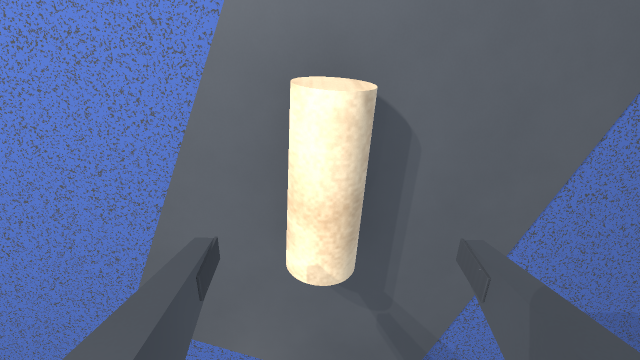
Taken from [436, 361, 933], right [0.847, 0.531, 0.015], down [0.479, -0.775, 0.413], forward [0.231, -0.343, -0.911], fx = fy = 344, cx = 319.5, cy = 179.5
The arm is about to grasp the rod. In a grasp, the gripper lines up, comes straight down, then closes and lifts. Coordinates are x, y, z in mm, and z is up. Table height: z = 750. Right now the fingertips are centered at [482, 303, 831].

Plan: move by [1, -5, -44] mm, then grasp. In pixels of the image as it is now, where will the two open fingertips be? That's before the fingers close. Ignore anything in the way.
[240, 200] and [418, 202]

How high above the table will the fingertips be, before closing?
37 mm

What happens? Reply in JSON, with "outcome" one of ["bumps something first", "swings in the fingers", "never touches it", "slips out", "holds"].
{"outcome": "slips out"}

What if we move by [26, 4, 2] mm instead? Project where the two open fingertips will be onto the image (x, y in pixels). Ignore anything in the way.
[288, 273] and [520, 274]

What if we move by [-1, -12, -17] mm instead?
[215, 244] and [422, 245]
